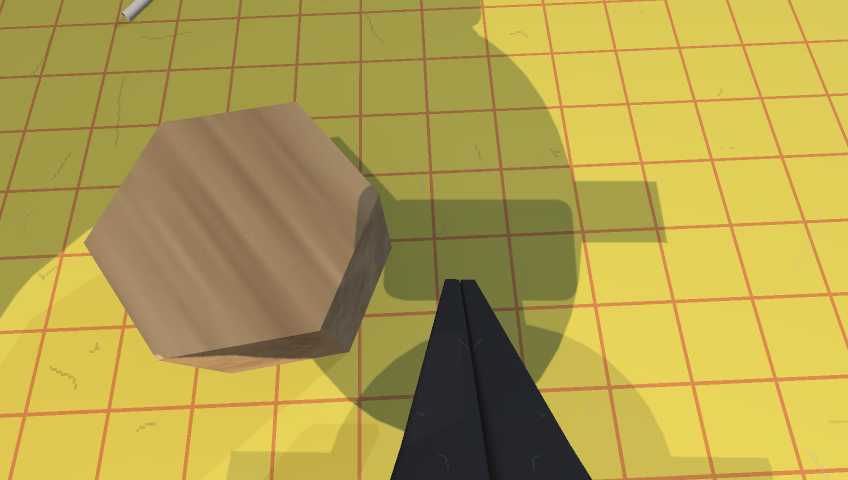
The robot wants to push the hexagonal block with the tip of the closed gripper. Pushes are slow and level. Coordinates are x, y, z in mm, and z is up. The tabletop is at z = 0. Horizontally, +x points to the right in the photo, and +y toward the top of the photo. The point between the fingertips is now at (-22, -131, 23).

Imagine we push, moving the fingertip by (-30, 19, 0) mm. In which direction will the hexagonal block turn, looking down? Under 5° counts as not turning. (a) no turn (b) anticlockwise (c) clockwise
b

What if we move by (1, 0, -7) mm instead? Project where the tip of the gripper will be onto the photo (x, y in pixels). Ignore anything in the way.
(460, 314)

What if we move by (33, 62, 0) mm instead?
(570, 85)

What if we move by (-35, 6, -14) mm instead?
(323, 297)
